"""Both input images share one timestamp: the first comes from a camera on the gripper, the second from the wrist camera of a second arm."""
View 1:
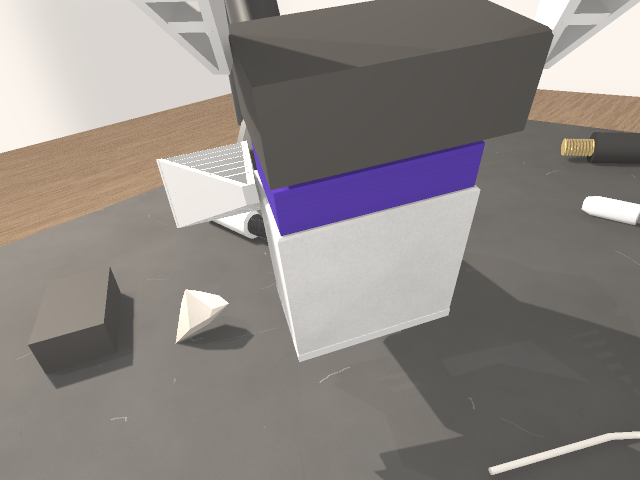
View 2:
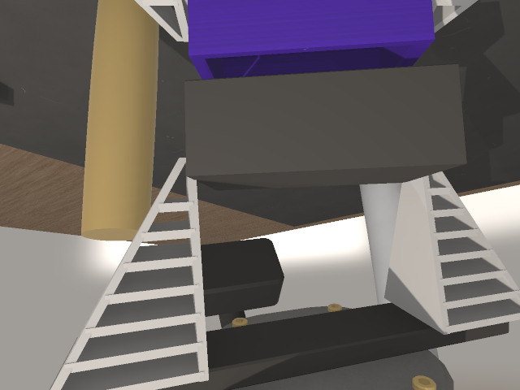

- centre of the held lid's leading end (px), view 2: (310, 100)
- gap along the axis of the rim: 5.1 mm
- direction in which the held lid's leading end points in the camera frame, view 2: [-0.04, -1.00, 0.08]

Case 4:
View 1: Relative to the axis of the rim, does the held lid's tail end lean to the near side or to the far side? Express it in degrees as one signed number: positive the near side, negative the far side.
0
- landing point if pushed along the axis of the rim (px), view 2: (310, 81)

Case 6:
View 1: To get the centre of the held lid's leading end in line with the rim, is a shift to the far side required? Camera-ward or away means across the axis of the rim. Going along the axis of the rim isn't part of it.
yes

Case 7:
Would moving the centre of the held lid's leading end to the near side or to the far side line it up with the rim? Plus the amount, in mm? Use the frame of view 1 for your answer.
2.2 mm to the far side
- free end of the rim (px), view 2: (304, 76)
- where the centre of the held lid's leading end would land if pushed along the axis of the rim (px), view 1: (371, 141)
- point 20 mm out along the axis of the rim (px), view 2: (308, 155)

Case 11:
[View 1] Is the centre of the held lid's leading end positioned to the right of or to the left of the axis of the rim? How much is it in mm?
2.7 mm right

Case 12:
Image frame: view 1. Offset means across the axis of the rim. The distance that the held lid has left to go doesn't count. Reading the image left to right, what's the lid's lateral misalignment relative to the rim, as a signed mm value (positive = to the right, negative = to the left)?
+2.7 mm
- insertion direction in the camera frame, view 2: [-0.04, -1.00, 0.08]
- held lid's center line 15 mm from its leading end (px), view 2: (313, 157)
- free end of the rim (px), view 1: (360, 136)
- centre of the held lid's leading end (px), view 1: (372, 121)
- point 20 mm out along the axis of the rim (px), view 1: (361, 53)
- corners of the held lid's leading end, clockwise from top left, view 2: (184, 79), (458, 62), (399, 114), (215, 124)

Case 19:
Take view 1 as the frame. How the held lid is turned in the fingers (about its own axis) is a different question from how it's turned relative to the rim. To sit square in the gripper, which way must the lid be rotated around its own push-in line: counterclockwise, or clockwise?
It must be rotated clockwise, by 18 degrees.

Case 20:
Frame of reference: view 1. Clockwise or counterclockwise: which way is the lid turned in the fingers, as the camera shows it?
counterclockwise
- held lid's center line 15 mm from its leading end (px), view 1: (374, 56)

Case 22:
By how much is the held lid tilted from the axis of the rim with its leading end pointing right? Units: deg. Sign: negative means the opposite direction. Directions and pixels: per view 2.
0

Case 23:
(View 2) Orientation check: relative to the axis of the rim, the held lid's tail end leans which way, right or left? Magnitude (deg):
0°
